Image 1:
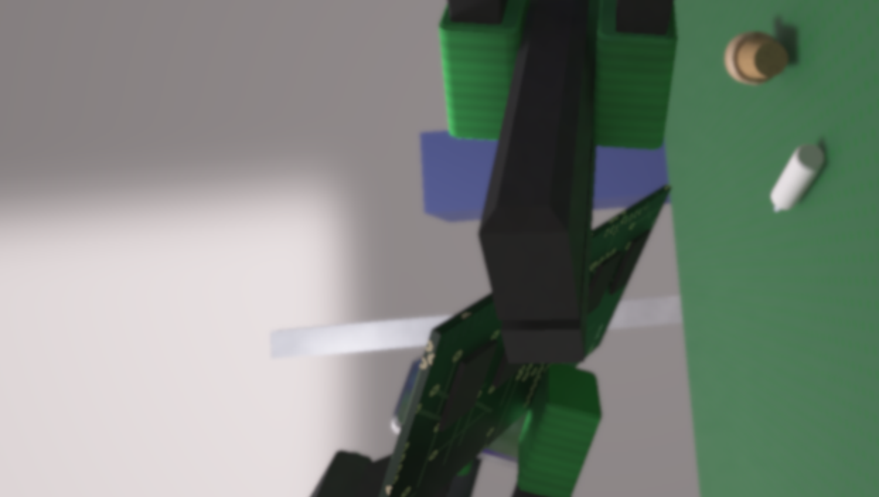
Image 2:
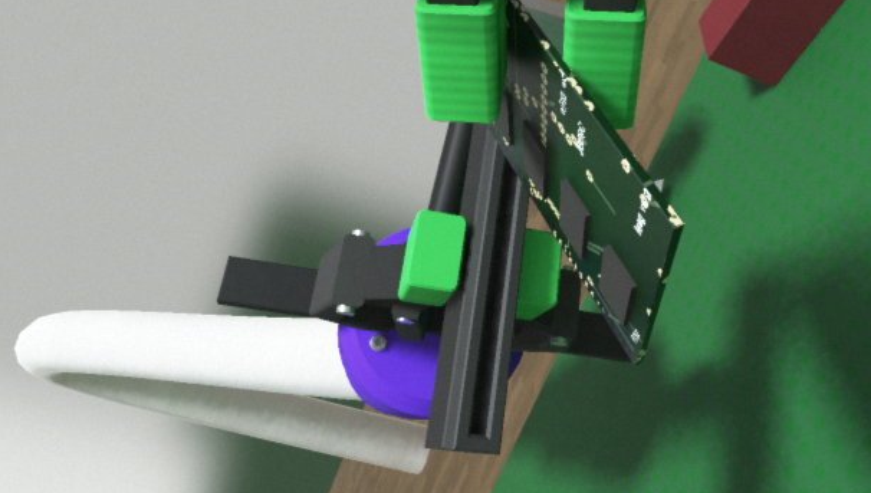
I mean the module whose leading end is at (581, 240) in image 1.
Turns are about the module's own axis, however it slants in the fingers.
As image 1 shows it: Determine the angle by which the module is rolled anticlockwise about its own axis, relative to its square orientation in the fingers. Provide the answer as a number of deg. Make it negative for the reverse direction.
-31

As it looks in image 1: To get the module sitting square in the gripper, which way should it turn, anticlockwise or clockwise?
anticlockwise

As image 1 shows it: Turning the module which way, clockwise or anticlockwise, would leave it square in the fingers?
anticlockwise

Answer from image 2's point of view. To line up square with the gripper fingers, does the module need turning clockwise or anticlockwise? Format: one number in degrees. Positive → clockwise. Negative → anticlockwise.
31
